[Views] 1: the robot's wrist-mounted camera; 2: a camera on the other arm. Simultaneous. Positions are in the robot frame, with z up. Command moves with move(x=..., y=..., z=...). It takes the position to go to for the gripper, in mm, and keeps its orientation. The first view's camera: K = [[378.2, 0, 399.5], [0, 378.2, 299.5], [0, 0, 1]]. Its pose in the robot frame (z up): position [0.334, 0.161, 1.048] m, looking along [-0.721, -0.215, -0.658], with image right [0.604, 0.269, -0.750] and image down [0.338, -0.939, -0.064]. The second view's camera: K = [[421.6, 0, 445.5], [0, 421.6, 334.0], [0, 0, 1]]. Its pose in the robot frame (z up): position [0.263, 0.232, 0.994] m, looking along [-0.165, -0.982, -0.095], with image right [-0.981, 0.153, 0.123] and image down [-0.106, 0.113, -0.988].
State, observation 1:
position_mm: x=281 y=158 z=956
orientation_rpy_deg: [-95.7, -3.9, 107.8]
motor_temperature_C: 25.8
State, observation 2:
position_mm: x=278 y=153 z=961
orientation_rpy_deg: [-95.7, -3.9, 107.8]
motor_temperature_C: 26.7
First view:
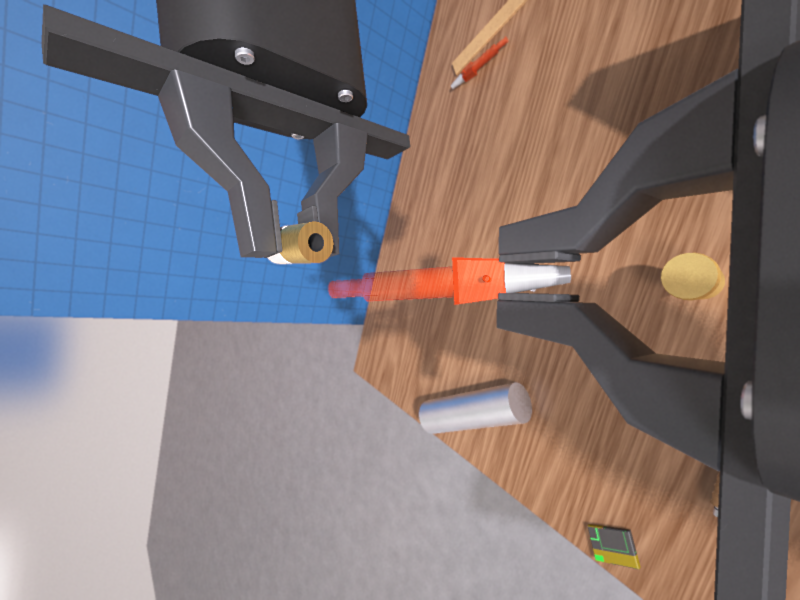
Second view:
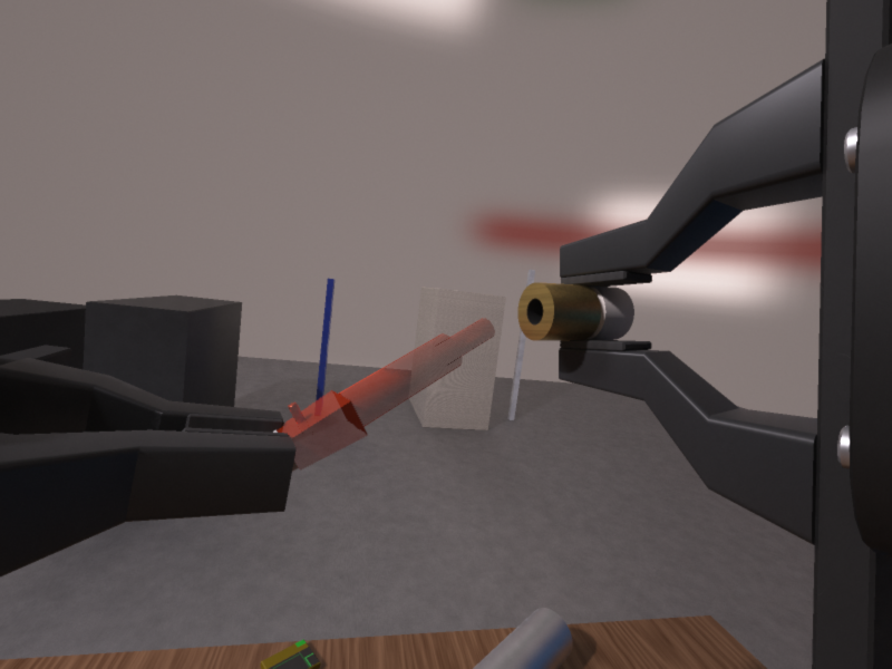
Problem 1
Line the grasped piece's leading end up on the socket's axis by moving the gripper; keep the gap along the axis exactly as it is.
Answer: move(x=274, y=166, z=966)
